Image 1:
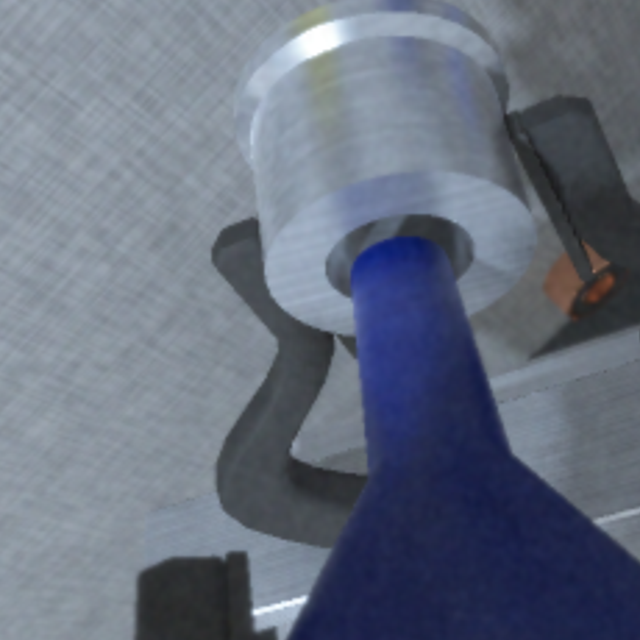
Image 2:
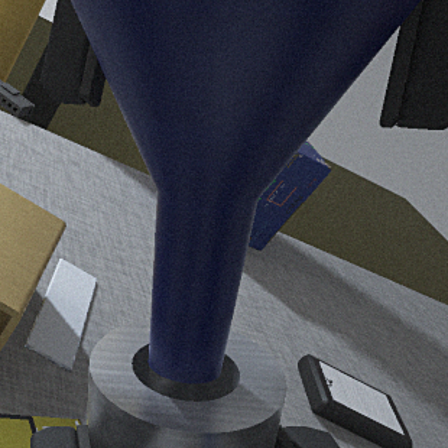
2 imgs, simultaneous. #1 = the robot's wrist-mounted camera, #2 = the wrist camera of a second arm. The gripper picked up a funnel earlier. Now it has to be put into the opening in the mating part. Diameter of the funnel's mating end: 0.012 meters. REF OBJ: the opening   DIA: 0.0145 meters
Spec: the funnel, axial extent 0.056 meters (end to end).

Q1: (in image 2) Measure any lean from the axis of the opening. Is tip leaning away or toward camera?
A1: toward
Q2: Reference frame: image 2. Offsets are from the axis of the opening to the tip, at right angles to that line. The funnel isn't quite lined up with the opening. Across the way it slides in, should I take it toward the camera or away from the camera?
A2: away
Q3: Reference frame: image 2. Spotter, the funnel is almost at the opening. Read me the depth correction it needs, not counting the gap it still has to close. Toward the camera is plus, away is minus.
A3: -0.6 mm
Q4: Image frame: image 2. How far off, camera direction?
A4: 0.6 mm too close to the camera.
